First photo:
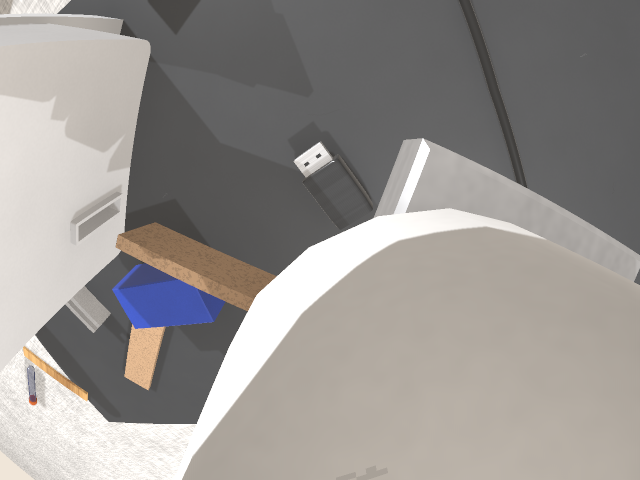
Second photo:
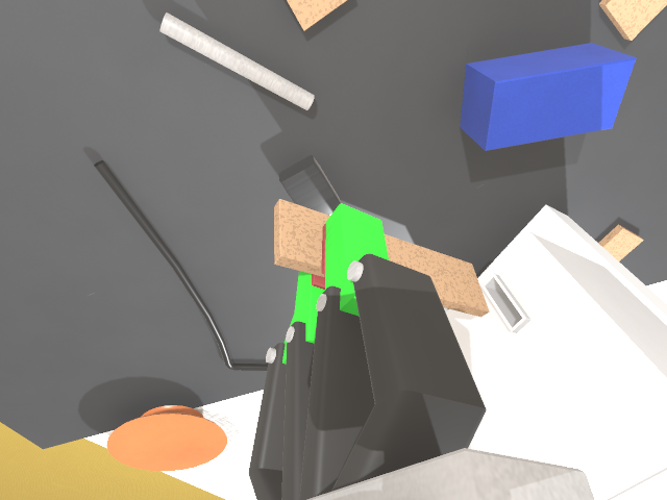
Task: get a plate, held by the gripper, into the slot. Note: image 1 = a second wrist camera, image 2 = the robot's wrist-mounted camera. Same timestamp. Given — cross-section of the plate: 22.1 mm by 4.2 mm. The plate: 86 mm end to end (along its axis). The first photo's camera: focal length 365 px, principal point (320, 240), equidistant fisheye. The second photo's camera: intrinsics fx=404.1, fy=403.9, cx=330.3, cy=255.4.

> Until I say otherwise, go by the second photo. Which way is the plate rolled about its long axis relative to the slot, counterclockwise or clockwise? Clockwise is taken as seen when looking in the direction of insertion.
Clockwise
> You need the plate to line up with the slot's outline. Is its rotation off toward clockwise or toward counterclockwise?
It's off toward clockwise.
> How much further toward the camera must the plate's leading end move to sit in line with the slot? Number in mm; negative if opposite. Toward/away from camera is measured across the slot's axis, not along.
1
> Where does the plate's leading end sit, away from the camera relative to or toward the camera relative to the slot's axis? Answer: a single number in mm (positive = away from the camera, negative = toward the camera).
1
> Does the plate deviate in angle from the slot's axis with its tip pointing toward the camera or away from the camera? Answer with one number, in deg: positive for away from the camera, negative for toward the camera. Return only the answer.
3
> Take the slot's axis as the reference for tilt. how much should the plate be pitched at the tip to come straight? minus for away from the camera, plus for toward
+3°
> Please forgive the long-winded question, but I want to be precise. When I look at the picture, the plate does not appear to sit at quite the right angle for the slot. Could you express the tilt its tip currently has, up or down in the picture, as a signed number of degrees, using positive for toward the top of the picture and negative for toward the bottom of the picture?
+2°
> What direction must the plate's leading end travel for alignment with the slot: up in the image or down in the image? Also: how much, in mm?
Down, 1 mm
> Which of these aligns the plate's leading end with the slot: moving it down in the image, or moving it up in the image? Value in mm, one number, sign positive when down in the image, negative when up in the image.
1
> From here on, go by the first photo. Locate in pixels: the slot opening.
(100, 218)
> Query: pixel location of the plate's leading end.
(136, 233)
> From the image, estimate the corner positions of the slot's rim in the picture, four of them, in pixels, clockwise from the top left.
(78, 226), (120, 197), (119, 211), (78, 241)
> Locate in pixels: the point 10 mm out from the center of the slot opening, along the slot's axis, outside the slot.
(124, 228)
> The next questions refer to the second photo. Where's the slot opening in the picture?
(502, 301)
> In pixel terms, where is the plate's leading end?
(476, 289)
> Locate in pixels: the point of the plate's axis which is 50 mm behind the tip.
(374, 259)
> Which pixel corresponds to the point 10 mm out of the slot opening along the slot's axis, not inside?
(484, 295)
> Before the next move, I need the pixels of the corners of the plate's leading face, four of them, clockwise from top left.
(464, 269), (472, 263), (490, 312), (481, 317)
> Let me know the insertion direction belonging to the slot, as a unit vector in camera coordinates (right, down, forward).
[0.87, 0.29, 0.41]
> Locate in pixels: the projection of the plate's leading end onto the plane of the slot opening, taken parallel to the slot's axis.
(502, 298)
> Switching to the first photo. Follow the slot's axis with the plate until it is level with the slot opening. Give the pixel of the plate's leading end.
(102, 218)
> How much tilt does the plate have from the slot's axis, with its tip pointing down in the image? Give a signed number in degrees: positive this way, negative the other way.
-2
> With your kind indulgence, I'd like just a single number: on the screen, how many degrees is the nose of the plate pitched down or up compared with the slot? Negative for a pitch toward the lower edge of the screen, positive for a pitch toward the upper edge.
+2°
